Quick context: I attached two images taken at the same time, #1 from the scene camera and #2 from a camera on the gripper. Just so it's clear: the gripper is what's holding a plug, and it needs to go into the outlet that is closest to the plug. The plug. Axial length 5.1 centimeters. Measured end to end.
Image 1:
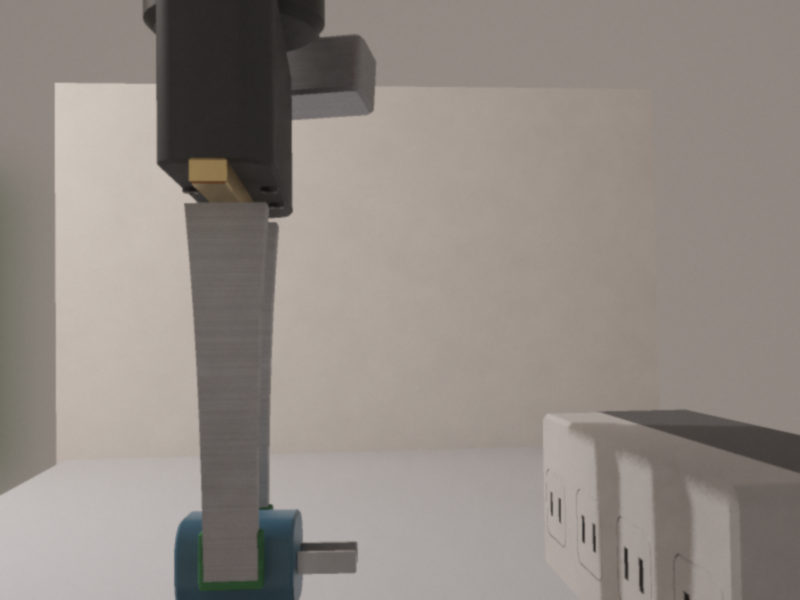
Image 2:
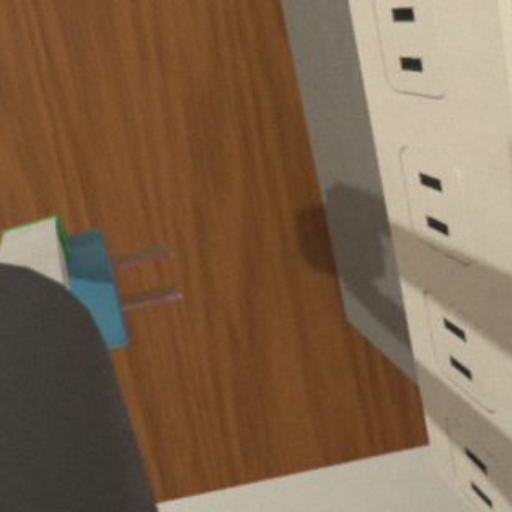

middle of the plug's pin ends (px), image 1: (357, 556)
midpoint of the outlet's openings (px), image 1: (588, 533)
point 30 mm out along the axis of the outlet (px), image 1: (490, 536)
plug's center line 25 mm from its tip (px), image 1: (272, 558)
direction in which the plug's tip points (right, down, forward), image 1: [1.00, -0.02, 0.01]
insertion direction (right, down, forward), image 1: [1.00, -0.01, 0.06]
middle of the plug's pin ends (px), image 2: (174, 270)
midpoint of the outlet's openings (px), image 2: (433, 204)
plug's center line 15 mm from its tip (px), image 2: (122, 282)
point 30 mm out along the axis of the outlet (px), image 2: (322, 235)
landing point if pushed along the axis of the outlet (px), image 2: (422, 199)
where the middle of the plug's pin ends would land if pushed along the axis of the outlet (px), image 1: (589, 549)
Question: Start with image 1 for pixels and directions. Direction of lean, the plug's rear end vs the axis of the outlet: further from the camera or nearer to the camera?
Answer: further
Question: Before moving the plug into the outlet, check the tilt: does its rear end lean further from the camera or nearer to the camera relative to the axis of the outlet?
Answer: further
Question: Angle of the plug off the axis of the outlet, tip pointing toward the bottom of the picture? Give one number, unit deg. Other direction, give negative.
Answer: 1
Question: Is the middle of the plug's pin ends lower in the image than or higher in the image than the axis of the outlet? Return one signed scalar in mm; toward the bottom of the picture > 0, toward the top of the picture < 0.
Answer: 4.7
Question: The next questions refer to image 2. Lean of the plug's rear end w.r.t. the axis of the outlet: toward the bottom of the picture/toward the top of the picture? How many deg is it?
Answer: 3° up
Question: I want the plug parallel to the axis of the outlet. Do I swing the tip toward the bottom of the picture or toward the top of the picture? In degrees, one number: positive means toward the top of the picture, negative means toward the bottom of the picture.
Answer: 3
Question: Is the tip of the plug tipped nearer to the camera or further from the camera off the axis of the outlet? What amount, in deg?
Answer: 1° further
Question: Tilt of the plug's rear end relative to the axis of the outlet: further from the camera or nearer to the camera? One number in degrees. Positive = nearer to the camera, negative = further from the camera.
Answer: 1
